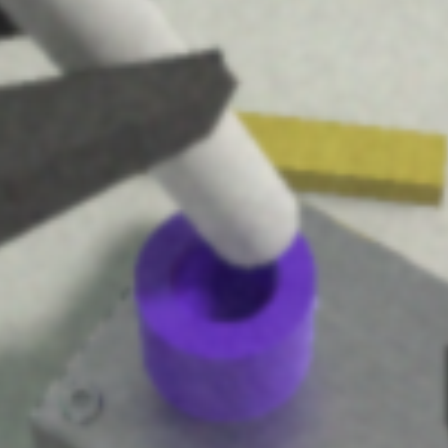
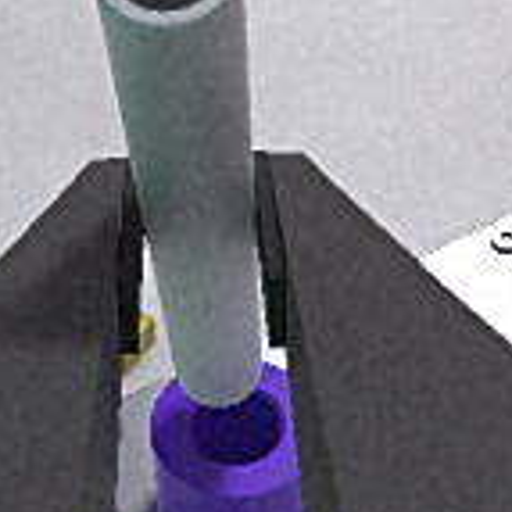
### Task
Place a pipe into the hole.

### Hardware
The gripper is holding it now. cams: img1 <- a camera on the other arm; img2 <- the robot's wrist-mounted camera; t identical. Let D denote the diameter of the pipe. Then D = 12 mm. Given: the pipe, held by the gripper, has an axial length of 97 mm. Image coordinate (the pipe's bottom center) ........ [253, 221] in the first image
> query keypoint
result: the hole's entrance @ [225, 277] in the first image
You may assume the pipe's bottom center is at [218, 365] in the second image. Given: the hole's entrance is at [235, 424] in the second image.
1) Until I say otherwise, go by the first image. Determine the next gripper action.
Tilt the pipe's top 17 deg right and 8 deg away from the camera, pivoting on its bottom. Shift the pipe 3.8 mm left and 4.4 mm toward the camera. Then push it straight in.
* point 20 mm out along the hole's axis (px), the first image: [223, 196]
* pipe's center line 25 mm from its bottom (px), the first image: [190, 141]
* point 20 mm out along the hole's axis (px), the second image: [233, 334]
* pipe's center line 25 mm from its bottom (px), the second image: [210, 299]
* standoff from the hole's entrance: 6.6 mm
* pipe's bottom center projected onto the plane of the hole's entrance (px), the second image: [219, 394]
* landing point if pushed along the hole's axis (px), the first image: [253, 247]
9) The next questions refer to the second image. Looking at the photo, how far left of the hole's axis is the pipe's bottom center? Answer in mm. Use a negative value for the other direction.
2.0
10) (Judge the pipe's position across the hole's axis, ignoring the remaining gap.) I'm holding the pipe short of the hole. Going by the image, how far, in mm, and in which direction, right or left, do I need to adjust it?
2.0 mm, right
